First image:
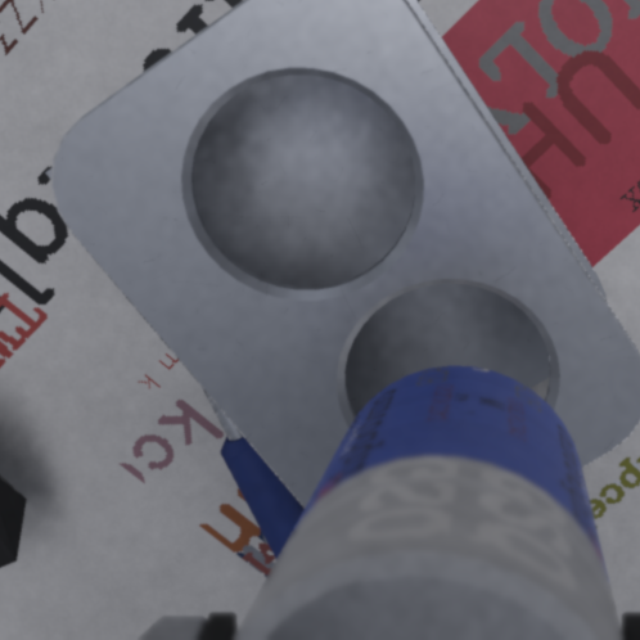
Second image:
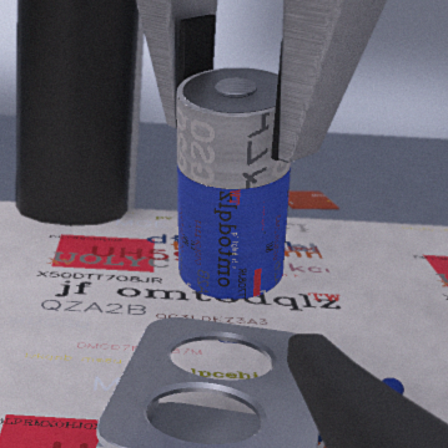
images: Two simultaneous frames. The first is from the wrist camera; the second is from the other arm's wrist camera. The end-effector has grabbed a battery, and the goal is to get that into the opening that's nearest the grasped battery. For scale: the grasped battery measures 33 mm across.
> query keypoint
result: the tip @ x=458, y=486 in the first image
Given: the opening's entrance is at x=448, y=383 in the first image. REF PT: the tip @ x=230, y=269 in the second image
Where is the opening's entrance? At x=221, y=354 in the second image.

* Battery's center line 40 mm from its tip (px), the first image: x=438, y=631
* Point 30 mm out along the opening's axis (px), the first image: x=460, y=485
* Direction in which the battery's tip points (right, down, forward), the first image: [0.07, -0.11, 0.99]
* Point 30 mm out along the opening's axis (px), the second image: x=229, y=269
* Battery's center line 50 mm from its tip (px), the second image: x=234, y=125
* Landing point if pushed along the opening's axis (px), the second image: x=222, y=354
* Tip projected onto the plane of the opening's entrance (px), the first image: x=446, y=383
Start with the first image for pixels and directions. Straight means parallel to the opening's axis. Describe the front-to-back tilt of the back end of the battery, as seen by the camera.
Leaning toward the camera
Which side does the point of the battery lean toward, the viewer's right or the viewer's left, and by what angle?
The viewer's right, 5°
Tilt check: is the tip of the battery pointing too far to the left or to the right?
right
